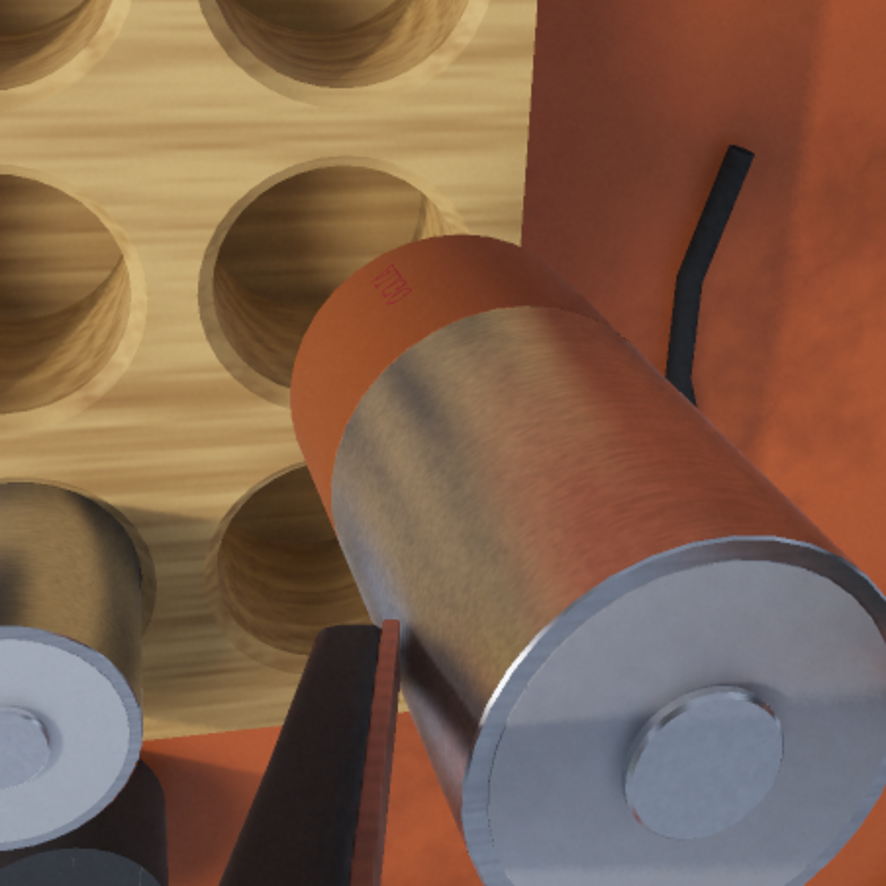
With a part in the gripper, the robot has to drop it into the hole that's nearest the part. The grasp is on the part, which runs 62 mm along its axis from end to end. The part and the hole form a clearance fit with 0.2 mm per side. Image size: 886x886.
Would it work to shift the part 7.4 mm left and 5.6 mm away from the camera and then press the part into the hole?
Not yet. Tilt the part's back end 5° left, pivoting on its tip. Then make that move, and push it straight in.

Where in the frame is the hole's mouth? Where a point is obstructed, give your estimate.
(341, 289)

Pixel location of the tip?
(445, 382)

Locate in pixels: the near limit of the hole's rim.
(297, 179)

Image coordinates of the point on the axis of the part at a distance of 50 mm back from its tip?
(634, 661)

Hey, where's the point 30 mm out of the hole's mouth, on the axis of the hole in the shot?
(377, 396)

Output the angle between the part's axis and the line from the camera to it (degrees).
30°

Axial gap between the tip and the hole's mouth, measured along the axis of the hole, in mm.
42.4 mm

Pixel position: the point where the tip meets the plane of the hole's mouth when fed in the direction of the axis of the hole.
(379, 233)

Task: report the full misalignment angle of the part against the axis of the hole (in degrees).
5°
